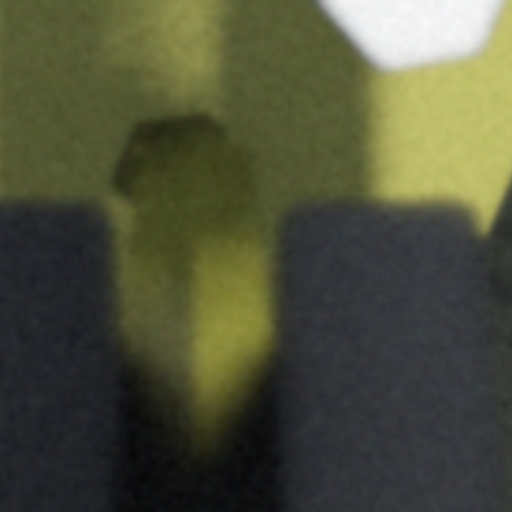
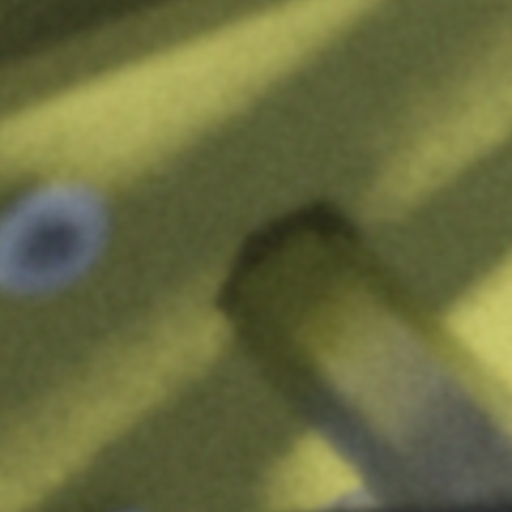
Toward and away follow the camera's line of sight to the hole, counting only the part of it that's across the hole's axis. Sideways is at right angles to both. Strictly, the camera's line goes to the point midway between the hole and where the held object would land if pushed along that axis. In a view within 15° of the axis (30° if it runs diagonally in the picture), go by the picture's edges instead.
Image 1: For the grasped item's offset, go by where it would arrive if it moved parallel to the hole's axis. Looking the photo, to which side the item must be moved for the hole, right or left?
Left
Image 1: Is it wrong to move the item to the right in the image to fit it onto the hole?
Yes
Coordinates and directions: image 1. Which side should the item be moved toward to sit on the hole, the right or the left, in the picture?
left
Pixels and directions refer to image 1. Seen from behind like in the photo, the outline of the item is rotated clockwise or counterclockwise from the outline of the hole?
counterclockwise
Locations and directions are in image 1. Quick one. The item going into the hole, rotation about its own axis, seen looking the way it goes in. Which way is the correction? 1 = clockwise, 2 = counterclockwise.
1
